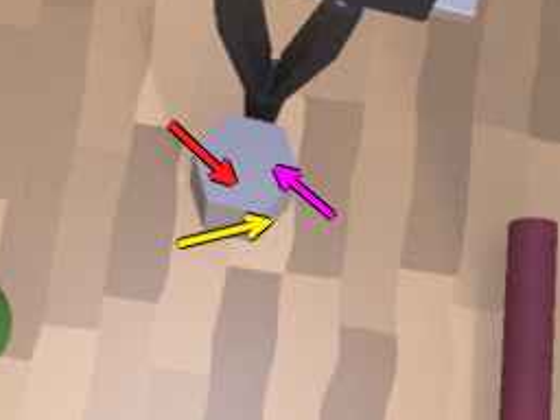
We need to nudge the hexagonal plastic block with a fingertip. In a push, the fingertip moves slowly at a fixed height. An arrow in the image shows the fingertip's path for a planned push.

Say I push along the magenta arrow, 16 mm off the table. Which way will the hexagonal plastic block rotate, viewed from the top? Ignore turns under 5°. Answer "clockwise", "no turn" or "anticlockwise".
anticlockwise
